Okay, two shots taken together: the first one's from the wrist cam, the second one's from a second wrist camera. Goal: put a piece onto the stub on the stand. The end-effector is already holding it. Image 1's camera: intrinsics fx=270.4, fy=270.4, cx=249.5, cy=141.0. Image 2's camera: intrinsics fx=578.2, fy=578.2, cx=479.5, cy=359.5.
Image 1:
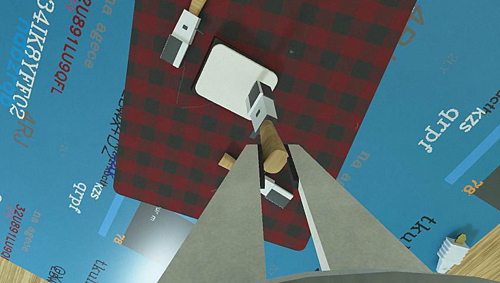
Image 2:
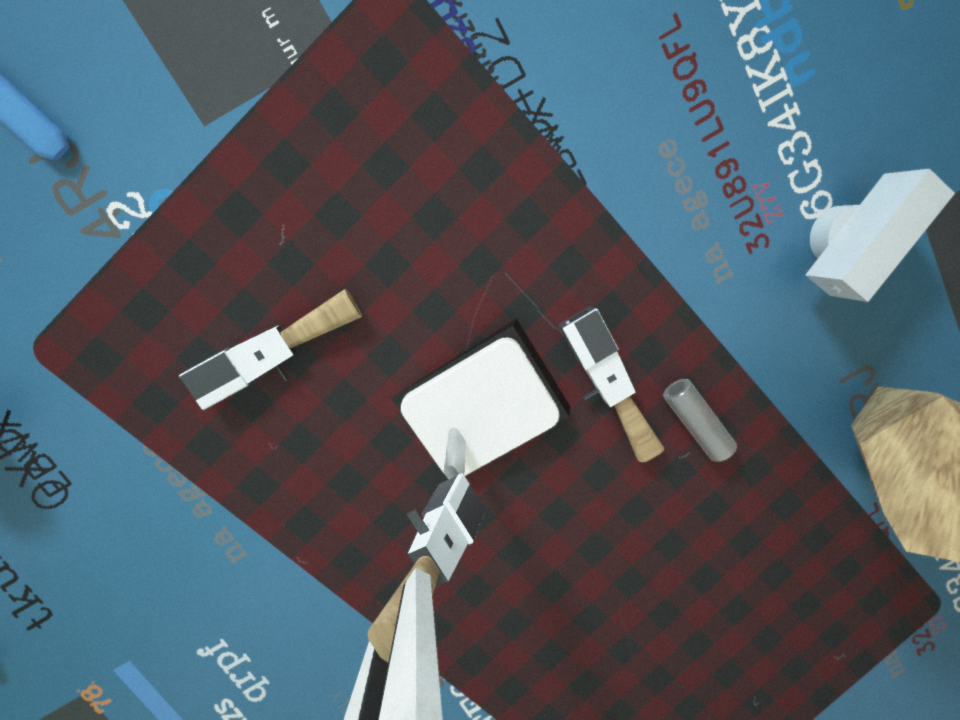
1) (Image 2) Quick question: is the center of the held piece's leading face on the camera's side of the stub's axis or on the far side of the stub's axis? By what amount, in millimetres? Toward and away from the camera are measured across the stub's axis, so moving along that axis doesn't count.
Far side, 3.2 mm

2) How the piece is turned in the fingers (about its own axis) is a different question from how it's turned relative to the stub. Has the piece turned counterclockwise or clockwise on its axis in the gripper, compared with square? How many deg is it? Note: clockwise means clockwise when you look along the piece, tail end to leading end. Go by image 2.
Clockwise, 28°

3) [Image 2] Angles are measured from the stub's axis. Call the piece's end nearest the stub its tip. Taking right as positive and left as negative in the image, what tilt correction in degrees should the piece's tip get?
-12°
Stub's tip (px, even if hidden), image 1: (255, 97)
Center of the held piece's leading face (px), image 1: (257, 93)
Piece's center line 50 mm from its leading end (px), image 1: (268, 135)
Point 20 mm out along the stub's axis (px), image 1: (255, 105)
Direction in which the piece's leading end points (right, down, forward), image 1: [-0.08, -0.55, 0.83]
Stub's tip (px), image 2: (453, 476)
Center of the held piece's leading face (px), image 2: (462, 497)
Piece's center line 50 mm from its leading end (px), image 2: (418, 588)
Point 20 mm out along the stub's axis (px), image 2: (451, 506)
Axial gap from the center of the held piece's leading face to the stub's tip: 8.4 mm
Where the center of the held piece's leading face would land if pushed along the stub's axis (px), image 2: (462, 485)
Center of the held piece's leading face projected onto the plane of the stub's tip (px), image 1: (257, 91)

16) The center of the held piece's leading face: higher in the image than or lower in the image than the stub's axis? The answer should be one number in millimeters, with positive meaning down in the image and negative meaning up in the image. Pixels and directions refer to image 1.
-4.5
